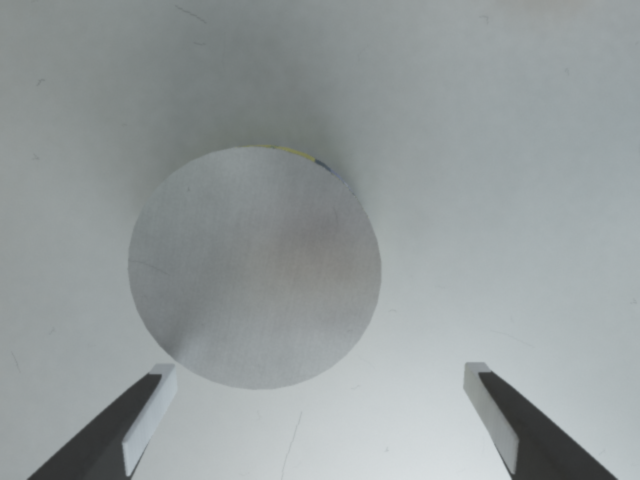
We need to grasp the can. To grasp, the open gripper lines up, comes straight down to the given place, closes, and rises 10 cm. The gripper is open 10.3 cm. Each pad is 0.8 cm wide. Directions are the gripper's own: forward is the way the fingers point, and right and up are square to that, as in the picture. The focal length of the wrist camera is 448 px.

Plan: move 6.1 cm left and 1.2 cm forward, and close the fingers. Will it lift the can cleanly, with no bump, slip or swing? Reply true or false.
false

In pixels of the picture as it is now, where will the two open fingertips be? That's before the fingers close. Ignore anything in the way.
(29, 362) and (296, 361)

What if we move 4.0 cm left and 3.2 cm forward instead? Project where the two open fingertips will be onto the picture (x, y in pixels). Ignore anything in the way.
(105, 338) and (345, 337)

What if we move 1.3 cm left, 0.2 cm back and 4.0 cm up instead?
(127, 272) and (435, 271)

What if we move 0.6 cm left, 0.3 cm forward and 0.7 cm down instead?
(164, 390) and (444, 388)
